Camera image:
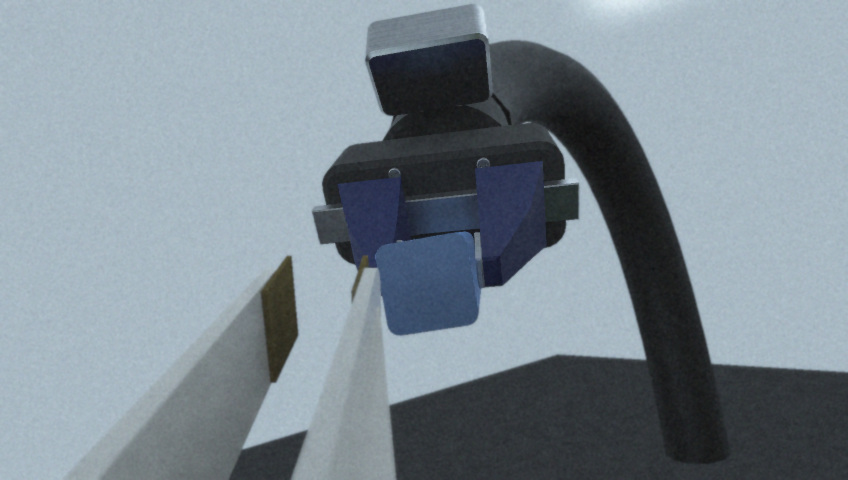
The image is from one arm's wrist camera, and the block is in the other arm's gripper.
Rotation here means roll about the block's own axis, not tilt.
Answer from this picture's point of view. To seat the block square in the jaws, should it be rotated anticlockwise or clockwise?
clockwise

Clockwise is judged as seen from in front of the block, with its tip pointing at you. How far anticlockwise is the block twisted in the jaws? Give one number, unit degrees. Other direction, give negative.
4

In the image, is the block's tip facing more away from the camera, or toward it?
toward

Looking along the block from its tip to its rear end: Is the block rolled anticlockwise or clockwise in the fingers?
anticlockwise
